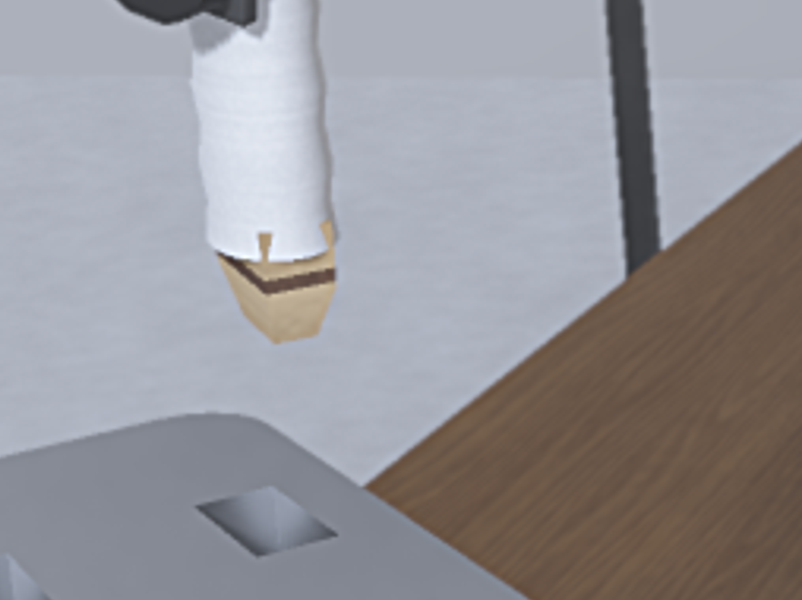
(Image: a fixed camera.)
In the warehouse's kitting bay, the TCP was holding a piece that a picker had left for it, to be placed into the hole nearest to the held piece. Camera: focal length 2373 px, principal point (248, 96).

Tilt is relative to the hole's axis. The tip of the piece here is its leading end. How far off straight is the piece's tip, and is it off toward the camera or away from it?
3°, away from the camera
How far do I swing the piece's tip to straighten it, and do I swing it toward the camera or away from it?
3°, toward the camera
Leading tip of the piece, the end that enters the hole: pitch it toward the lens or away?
Toward the lens
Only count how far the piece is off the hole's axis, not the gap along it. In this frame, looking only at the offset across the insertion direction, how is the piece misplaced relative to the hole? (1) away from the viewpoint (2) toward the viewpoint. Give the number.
1
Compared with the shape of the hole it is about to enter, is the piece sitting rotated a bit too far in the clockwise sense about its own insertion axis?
Yes
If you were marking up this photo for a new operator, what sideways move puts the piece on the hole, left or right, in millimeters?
Left, 4 mm
